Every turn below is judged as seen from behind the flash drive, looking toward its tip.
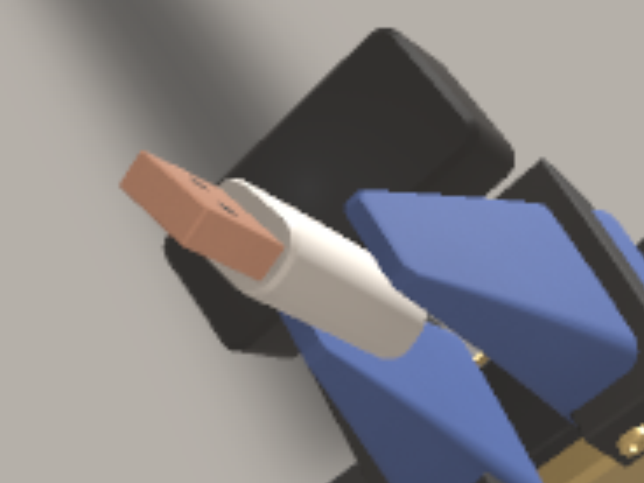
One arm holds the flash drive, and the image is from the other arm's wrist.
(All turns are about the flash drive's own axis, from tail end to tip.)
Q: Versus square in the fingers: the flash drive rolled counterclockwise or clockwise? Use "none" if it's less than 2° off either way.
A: clockwise

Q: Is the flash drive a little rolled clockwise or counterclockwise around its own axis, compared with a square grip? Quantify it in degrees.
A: 14° clockwise
